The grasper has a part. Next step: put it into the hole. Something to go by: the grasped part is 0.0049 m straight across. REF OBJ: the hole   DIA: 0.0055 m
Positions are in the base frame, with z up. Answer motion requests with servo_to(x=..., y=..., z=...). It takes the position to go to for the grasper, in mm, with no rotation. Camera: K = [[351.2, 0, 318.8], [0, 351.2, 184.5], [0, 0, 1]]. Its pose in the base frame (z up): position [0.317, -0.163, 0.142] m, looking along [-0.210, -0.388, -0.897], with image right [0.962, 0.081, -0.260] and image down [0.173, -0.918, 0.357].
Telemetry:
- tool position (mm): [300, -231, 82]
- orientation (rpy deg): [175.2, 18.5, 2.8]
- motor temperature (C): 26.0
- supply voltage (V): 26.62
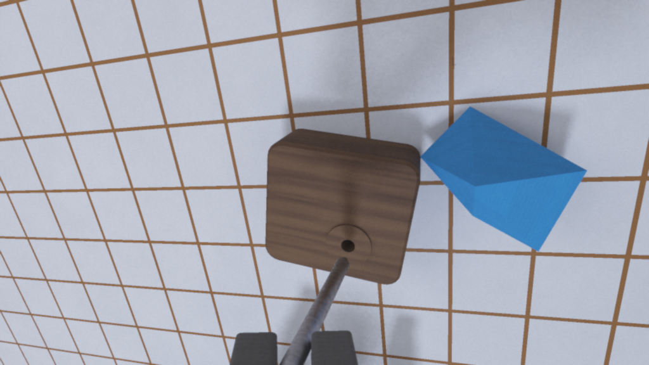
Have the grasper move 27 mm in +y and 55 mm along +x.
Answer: servo_to(x=355, y=-204, z=82)
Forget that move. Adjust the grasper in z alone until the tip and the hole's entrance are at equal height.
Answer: servo_to(x=300, y=-231, z=73)
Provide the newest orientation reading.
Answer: [175.2, 18.5, 2.8]
